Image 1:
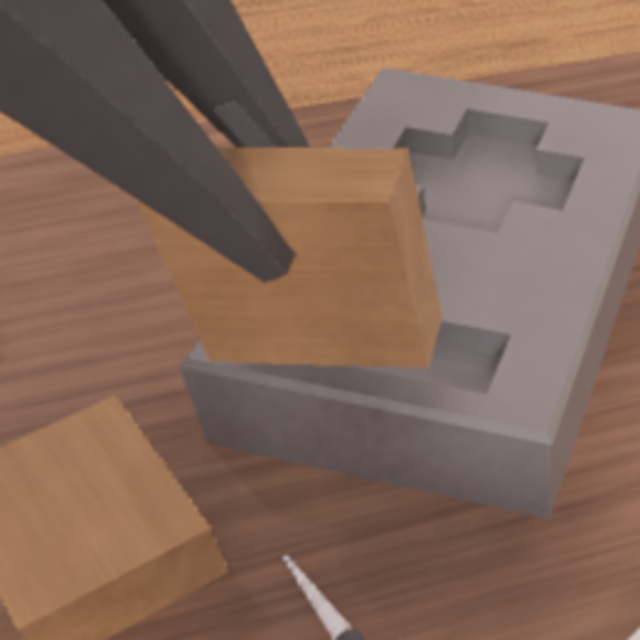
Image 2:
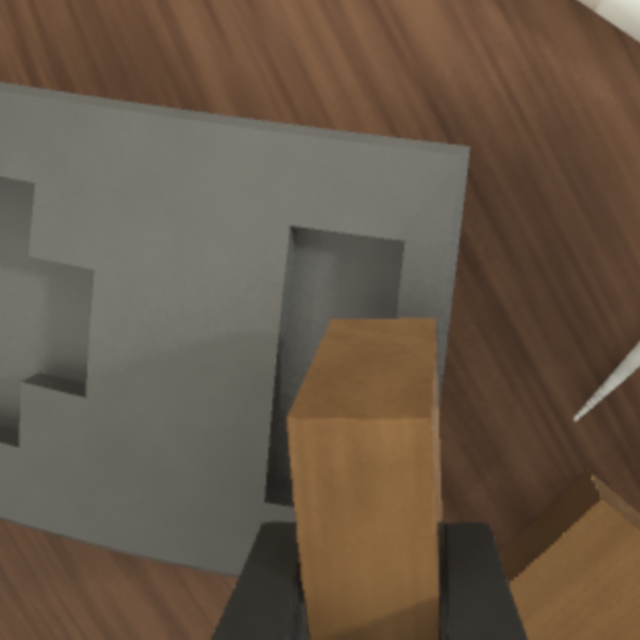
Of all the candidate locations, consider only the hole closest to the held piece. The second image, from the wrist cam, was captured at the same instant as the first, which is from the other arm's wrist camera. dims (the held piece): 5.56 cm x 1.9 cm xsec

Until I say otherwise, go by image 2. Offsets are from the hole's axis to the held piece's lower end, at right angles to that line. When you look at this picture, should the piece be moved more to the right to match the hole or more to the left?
left
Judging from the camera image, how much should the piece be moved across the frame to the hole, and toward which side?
15 mm toward the left
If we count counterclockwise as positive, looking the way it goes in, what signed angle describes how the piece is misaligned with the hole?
8°
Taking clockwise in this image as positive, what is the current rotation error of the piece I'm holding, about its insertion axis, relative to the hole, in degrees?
-8°
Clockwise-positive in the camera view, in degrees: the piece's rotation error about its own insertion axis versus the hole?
-8°
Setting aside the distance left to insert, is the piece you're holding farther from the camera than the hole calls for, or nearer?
Farther
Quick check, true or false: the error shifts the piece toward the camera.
False
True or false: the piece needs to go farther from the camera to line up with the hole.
False
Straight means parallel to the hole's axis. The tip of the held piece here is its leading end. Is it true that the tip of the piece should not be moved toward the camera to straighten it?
Yes
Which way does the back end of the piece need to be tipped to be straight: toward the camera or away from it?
The back end needs to be tipped toward the camera.
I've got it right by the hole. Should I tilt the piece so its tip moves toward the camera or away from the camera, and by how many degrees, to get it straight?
Tip away from the camera, 5°
